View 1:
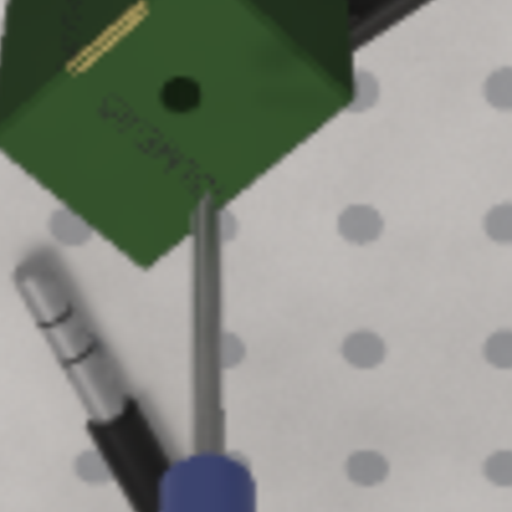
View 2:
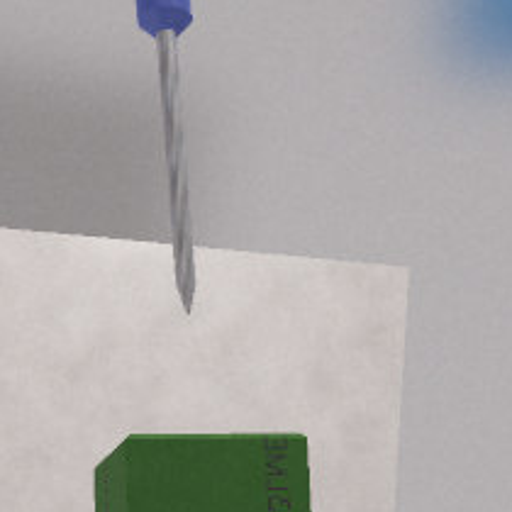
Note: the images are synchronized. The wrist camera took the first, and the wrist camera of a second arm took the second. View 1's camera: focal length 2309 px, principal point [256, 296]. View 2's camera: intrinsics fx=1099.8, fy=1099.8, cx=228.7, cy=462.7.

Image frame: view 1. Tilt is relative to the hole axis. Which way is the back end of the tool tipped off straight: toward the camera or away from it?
The back end is tipped away from the camera.
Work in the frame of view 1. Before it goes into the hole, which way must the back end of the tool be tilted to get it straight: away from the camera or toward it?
The back end must be tilted 2° toward the camera.
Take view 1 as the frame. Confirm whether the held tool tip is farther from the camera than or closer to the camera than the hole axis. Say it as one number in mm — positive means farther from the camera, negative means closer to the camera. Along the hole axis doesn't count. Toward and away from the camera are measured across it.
0.2
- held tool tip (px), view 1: [206, 192]
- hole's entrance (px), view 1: [181, 96]
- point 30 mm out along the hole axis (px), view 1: [176, 286]
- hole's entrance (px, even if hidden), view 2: [206, 446]
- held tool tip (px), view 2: [188, 314]
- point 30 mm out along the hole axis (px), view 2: [195, 203]
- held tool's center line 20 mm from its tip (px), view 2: [175, 154]
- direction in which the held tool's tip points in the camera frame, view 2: [0.08, 0.99, -0.13]
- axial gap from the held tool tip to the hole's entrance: 15.7 mm
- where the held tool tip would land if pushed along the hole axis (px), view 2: [194, 444]
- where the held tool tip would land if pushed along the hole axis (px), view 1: [207, 98]
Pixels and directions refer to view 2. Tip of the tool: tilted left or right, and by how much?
Right by 2°
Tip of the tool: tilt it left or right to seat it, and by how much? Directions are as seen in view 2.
Left by 2°
